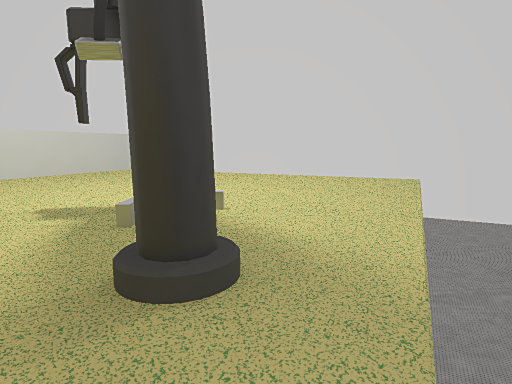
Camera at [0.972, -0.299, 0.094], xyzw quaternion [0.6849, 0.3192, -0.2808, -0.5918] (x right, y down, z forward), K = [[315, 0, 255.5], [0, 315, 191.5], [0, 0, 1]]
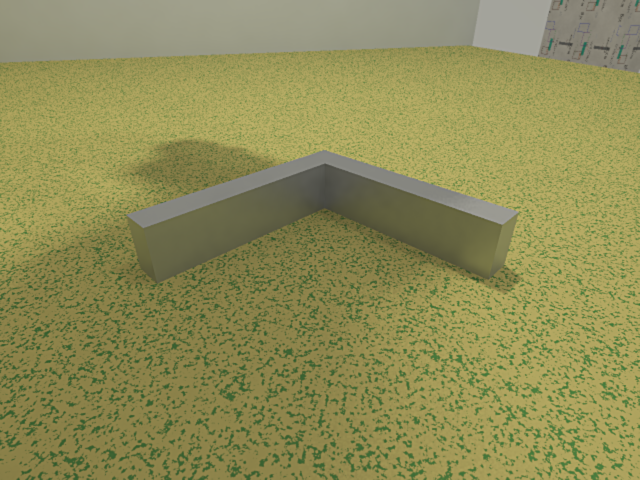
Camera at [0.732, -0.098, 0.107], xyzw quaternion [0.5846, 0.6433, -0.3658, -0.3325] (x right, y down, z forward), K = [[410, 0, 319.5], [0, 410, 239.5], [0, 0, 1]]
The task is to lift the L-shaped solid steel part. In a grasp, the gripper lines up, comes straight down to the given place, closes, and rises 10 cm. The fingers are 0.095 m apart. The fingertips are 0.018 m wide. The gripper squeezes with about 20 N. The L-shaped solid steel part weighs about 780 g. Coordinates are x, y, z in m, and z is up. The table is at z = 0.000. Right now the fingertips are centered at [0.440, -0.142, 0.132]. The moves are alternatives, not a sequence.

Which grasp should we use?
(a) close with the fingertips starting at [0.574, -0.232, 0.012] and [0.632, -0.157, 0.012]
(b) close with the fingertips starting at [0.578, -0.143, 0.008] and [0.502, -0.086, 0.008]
(b)

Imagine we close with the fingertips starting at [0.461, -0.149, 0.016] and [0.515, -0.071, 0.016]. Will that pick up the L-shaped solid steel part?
No.

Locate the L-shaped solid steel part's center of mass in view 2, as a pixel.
[323, 207]

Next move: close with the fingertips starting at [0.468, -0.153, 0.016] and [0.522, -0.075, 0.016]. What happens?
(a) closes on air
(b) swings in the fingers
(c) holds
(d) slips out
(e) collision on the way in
e

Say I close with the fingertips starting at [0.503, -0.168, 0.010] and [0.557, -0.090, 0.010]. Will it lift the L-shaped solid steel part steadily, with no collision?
Yes.

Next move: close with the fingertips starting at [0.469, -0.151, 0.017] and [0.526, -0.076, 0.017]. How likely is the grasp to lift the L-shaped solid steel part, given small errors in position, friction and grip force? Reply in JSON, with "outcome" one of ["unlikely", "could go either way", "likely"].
{"outcome": "unlikely"}

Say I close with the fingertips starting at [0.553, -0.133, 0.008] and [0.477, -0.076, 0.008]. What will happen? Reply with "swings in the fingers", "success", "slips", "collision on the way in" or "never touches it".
success
